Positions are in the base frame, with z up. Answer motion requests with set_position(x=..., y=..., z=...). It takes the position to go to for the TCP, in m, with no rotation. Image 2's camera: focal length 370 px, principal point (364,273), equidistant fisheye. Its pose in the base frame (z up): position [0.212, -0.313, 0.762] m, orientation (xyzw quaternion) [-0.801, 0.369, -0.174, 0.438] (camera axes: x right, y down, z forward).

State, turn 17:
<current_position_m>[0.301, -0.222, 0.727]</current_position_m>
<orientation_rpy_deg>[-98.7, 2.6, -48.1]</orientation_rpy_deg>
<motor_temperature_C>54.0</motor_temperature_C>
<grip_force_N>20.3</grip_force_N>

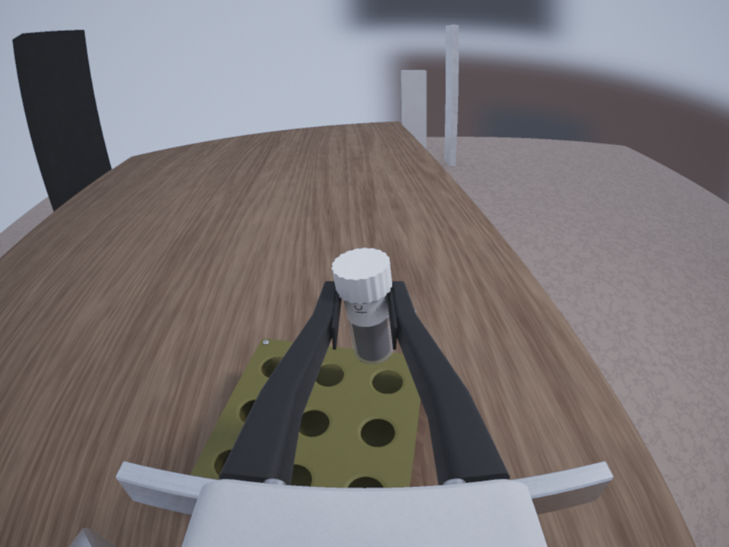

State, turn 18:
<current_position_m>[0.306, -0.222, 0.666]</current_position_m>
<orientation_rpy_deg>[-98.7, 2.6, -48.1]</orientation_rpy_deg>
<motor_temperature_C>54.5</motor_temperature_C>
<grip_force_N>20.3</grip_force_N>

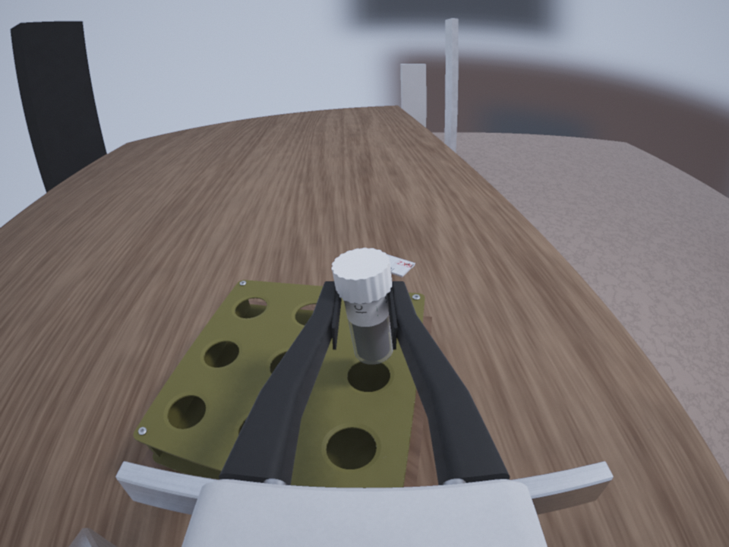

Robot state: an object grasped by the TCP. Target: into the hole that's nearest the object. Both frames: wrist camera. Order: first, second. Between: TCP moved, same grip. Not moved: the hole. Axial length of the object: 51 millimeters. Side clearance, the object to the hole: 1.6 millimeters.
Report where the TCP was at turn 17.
[0.301, -0.222, 0.727]

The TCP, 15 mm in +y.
set_position(x=0.306, y=-0.207, z=0.666)

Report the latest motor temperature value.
54.5 C
